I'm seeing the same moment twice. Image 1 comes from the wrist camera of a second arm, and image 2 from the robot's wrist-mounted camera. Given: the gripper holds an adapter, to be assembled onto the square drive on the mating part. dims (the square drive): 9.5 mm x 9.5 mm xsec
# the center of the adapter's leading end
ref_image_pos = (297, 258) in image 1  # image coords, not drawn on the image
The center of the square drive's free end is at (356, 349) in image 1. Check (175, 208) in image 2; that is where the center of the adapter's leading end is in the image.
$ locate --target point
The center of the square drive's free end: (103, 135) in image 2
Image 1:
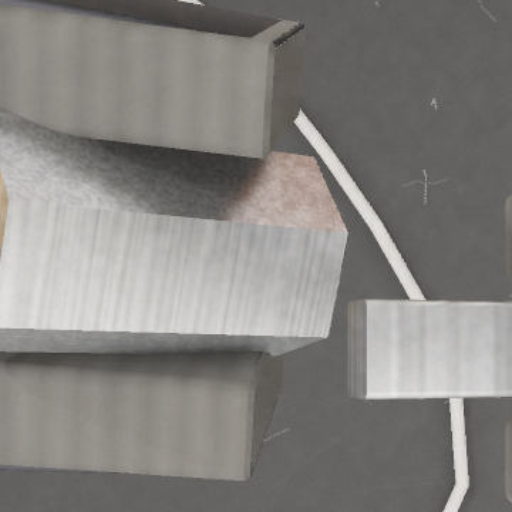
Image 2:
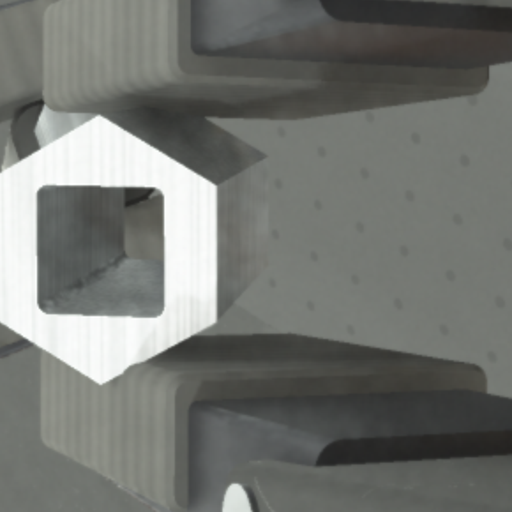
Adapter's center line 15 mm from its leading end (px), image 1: (144, 246)
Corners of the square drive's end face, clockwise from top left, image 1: (347, 301), (366, 298), (366, 400), (347, 395)
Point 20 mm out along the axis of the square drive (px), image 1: (134, 349)
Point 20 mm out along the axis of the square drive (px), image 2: (122, 118)
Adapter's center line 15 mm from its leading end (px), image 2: (141, 228)
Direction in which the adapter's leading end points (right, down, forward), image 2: [0.17, -0.11, 0.98]
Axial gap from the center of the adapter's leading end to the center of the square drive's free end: 5.1 mm
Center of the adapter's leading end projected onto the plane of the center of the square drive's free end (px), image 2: (169, 209)
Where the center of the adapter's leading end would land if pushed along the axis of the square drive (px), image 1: (349, 260)
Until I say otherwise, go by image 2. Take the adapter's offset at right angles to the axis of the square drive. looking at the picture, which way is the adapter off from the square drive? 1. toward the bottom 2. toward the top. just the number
1
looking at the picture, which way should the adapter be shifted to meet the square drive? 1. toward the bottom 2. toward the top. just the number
2
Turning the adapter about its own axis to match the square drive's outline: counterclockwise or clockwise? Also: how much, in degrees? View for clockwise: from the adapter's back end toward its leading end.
19° counterclockwise
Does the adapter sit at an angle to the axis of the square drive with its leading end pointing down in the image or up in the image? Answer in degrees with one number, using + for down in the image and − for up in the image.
-8
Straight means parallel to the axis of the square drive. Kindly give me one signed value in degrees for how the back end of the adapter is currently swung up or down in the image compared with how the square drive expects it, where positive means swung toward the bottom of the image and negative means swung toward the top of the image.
+8°
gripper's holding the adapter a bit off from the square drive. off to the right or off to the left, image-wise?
to the right
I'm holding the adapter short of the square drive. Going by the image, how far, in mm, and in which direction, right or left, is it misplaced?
6.4 mm, right
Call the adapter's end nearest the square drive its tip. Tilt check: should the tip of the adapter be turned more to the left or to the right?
left
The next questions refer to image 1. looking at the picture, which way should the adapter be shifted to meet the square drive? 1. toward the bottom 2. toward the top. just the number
1
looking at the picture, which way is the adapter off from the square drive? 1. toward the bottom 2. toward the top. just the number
2
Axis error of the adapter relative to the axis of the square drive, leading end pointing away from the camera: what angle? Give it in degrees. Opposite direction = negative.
20
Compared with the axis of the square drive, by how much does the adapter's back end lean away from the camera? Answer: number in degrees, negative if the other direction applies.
-20
